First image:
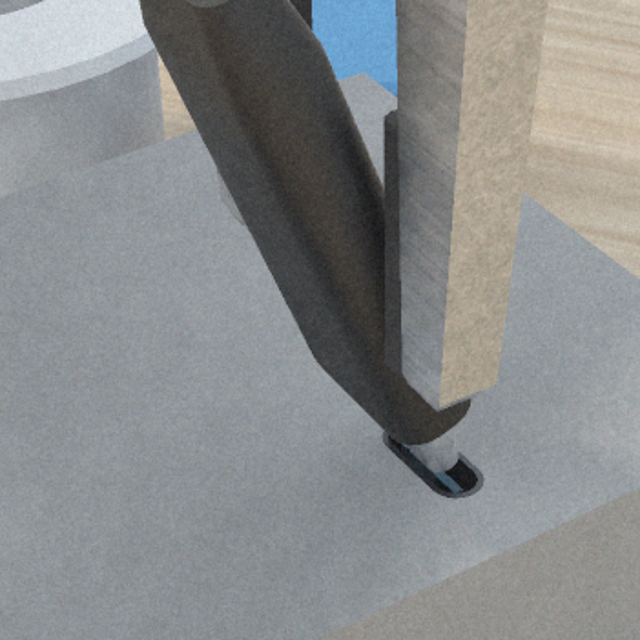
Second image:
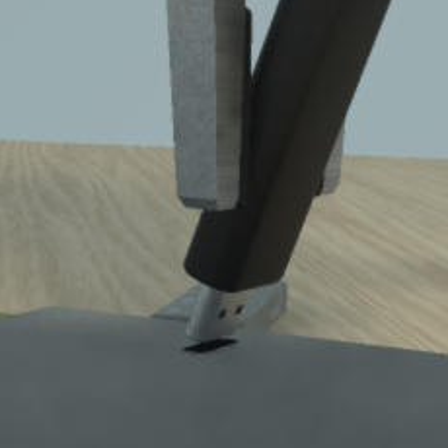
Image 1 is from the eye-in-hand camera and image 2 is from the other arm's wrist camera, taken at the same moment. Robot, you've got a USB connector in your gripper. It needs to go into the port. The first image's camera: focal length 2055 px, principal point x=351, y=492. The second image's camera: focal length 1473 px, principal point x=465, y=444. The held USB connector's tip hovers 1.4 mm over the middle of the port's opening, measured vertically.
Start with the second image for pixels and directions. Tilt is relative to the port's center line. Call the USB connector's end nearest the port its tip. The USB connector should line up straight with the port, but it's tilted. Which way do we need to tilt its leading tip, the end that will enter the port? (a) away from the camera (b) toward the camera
b
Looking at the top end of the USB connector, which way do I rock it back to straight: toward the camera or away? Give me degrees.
Away from the camera, 10°
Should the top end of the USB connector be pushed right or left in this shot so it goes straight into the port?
Left.
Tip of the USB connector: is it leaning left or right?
Left.
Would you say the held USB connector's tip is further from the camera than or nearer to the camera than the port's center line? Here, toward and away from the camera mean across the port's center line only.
Nearer
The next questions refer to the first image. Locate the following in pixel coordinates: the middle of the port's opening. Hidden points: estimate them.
x=432, y=458
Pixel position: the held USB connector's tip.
x=420, y=437
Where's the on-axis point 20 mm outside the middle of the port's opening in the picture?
x=435, y=226
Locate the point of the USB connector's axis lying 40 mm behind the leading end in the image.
x=225, y=23
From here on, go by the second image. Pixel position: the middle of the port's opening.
x=211, y=345
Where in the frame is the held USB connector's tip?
x=210, y=334
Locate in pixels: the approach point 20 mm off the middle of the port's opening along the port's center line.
x=214, y=156
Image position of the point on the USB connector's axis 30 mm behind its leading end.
x=310, y=68
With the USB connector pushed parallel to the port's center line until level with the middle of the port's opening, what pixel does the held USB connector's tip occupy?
x=210, y=347
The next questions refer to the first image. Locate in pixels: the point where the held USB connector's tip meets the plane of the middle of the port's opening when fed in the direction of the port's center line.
x=420, y=453
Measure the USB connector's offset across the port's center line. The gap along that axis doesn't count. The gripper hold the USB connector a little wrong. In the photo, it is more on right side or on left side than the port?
Left side
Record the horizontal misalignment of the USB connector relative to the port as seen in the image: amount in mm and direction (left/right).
0.9 mm left
